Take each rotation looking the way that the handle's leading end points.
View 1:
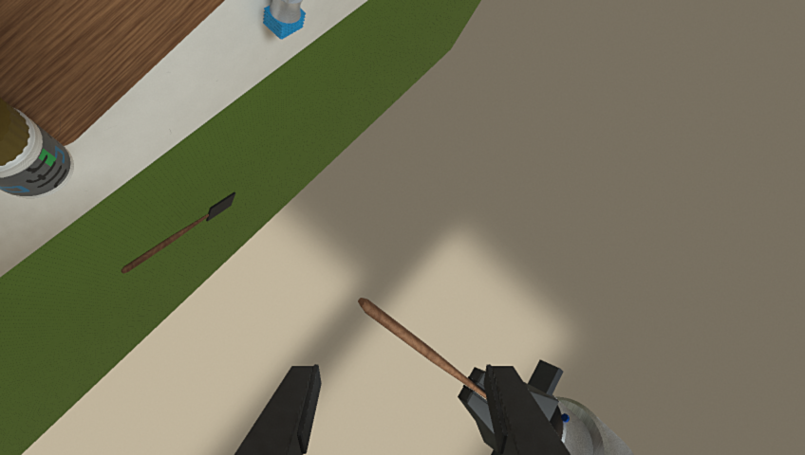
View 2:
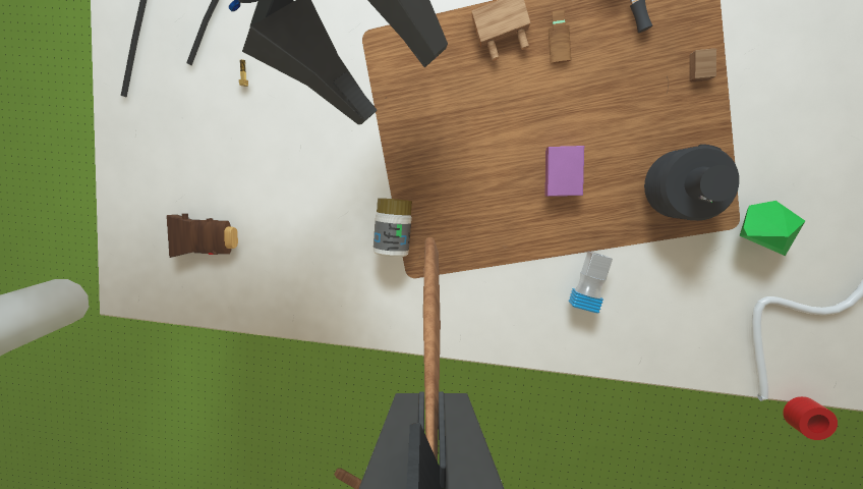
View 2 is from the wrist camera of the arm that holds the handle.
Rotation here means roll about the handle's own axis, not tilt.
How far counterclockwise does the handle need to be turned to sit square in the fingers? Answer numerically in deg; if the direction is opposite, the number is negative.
-15.3
